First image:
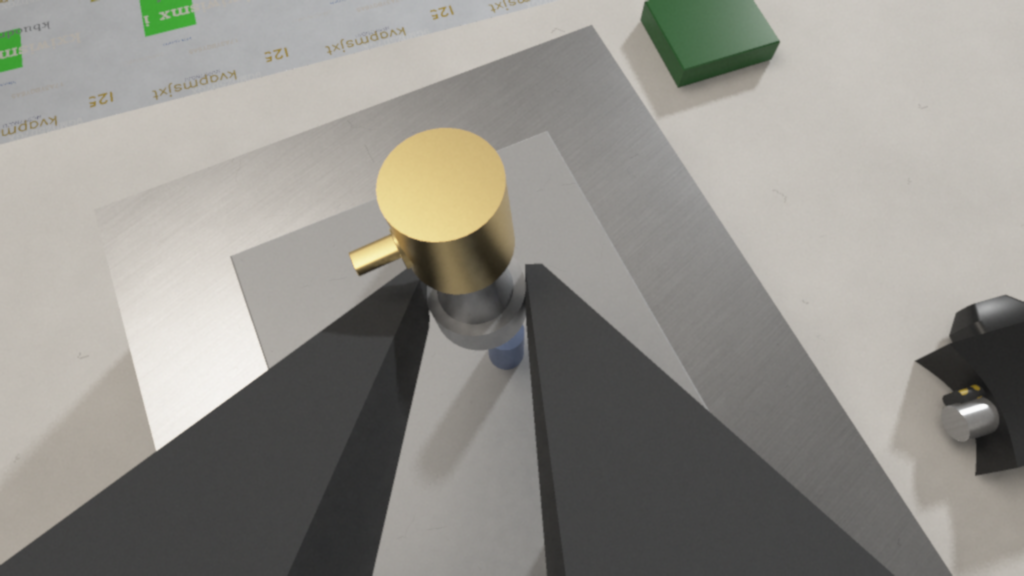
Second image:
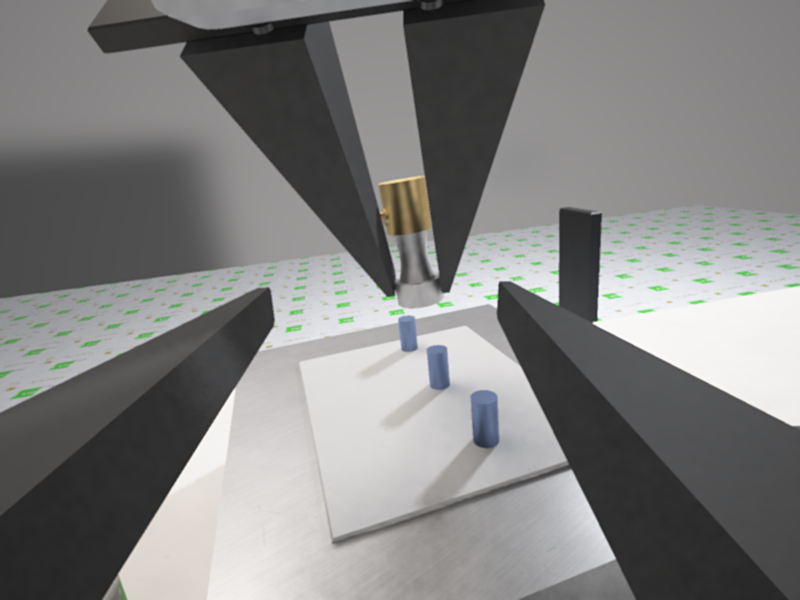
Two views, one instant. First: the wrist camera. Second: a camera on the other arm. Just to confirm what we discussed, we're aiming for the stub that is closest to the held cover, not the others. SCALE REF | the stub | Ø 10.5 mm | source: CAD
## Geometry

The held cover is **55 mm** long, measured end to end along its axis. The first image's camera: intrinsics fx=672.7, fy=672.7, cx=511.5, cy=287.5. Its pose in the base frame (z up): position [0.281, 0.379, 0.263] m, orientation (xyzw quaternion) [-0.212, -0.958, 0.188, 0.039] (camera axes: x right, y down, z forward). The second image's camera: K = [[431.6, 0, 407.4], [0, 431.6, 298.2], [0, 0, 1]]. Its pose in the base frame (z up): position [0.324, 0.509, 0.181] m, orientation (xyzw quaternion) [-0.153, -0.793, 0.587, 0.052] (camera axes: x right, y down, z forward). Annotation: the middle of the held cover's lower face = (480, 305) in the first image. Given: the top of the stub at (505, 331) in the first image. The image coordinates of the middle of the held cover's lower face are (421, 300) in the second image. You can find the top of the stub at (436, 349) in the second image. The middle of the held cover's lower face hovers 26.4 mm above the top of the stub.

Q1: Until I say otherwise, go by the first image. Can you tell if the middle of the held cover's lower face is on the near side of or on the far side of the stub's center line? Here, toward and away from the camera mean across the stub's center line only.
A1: near side
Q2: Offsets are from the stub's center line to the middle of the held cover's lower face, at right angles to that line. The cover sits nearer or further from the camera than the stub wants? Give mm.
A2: Nearer, 2 mm.
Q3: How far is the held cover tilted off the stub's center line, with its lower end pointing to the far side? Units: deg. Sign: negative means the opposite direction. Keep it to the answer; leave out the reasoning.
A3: 0
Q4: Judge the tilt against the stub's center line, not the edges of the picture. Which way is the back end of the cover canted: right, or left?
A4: It's canted left.
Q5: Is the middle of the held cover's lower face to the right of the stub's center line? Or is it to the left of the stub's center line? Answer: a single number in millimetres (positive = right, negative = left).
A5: -5
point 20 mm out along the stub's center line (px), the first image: (504, 305)
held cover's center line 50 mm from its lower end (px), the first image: (446, 199)
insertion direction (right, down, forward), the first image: [0.00, 0.38, 0.93]
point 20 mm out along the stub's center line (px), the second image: (433, 311)
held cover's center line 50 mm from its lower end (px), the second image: (403, 192)
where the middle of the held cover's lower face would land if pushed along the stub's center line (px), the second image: (425, 351)
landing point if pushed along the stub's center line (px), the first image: (485, 340)
